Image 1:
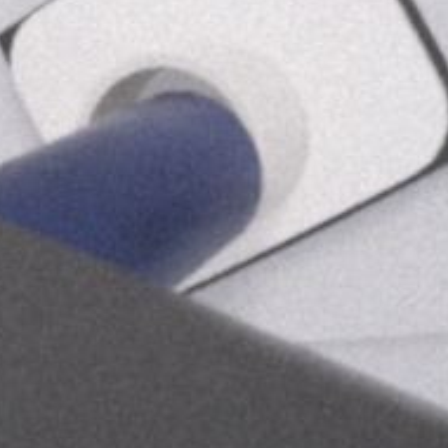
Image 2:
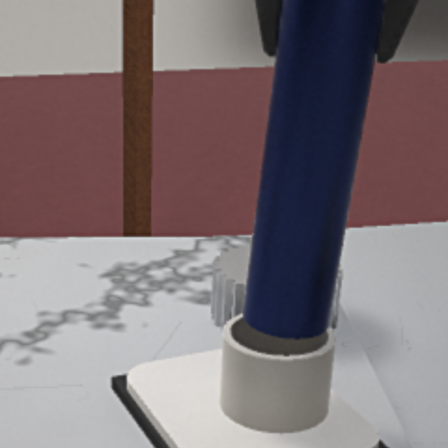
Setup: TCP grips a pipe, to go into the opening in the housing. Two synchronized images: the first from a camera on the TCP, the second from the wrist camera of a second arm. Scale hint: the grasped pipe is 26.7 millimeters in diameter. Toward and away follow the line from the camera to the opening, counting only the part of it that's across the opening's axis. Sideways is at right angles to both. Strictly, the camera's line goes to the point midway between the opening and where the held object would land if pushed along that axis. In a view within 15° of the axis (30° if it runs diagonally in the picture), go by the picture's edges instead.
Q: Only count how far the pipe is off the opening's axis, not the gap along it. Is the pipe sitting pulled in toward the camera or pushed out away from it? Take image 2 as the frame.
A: Pushed out away from the camera, 5 mm.
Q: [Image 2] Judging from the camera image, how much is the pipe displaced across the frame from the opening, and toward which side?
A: 2 mm toward the right
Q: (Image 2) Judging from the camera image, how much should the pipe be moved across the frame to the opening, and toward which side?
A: 2 mm toward the left
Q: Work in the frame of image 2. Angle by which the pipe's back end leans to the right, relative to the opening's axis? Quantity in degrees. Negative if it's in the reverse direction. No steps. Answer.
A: 4
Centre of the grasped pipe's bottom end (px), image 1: (184, 173)
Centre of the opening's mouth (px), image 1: (164, 158)
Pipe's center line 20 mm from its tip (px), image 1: (130, 206)
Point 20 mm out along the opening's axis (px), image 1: (111, 181)
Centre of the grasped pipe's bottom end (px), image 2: (285, 318)
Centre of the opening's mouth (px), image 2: (279, 332)
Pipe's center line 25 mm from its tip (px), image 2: (296, 243)
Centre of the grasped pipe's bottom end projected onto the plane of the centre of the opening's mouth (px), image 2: (284, 326)
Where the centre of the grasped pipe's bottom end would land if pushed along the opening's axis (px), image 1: (190, 170)
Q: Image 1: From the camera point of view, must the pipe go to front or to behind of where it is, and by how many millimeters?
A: To behind, 4 mm
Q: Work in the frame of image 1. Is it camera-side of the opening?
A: Yes.
